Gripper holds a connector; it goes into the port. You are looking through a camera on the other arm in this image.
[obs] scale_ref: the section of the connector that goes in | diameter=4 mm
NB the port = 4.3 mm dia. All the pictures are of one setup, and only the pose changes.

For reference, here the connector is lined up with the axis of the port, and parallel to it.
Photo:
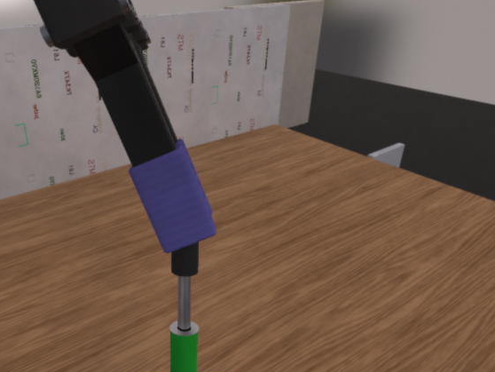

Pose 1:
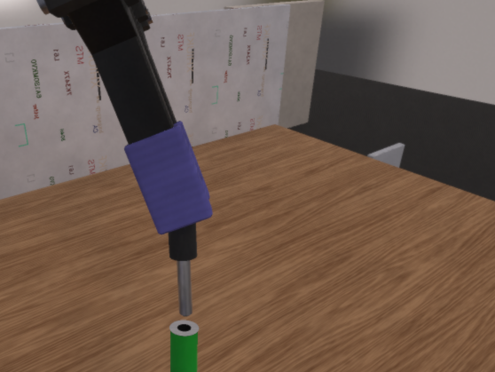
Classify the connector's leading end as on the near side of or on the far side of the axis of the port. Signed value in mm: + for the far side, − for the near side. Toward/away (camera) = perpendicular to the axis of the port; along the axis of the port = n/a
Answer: -1.9
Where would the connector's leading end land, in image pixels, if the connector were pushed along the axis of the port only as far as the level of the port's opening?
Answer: (185, 331)
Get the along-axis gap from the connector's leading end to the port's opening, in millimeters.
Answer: 5.6 mm

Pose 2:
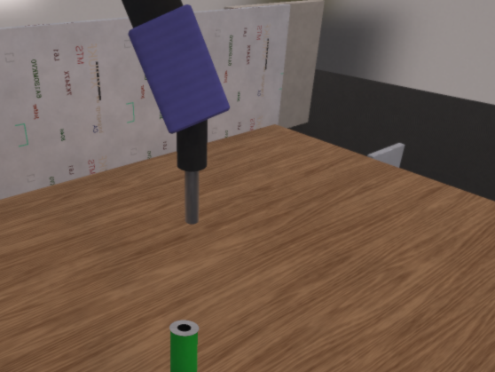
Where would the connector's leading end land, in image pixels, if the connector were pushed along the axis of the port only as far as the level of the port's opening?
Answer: (190, 327)
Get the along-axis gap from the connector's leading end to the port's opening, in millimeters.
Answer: 33.0 mm

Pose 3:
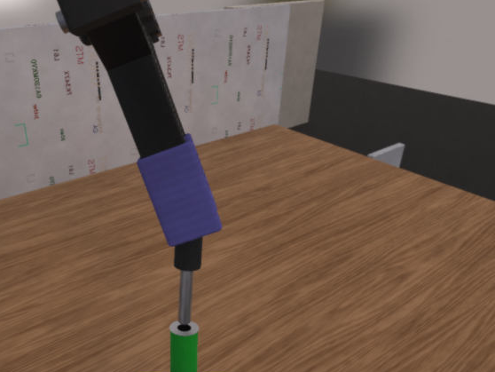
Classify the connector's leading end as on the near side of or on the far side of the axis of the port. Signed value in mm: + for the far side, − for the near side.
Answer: 0.0
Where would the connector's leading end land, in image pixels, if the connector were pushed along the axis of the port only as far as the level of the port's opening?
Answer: (184, 327)
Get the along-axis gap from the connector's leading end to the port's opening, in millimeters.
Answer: 1.8 mm

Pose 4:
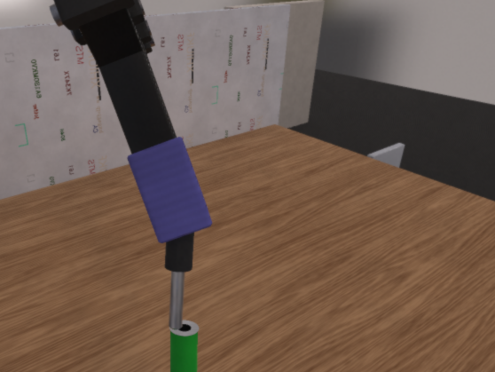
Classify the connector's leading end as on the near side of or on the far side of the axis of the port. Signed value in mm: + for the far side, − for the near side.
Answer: -3.2
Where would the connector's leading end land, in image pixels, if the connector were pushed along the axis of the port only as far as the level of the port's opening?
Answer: (175, 333)
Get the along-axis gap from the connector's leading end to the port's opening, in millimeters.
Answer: 1.9 mm

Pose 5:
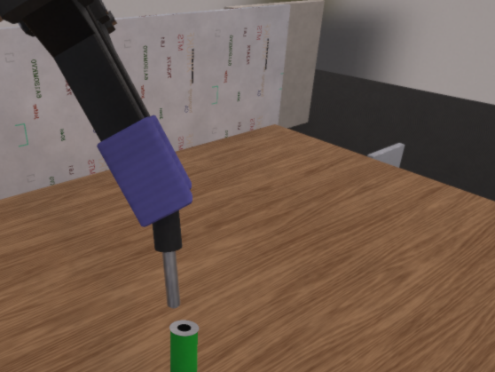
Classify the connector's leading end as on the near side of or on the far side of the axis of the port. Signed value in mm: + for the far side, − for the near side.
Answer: -1.8
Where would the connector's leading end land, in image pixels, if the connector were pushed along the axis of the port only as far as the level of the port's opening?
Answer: (173, 330)
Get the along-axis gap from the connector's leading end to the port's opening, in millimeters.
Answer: 7.9 mm

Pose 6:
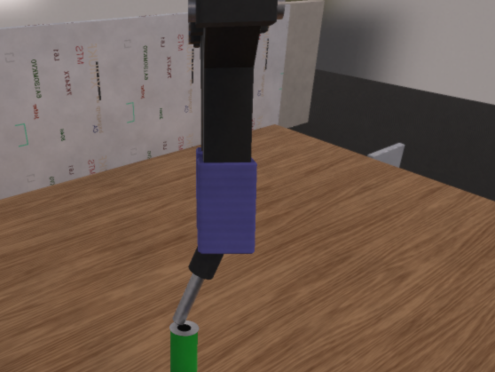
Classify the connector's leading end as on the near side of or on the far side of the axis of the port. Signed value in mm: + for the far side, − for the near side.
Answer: 2.1
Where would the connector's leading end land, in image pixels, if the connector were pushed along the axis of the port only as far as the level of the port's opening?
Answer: (177, 324)
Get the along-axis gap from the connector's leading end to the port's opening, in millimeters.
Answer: 0.7 mm

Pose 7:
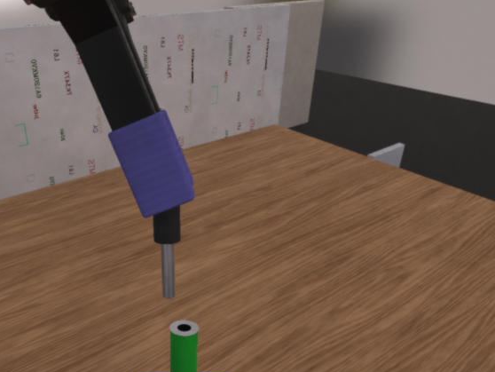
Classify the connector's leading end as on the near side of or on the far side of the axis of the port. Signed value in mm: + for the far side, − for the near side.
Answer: 2.1
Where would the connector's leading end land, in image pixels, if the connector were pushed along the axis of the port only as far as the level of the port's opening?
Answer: (169, 323)
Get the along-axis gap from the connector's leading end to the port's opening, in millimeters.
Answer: 8.8 mm
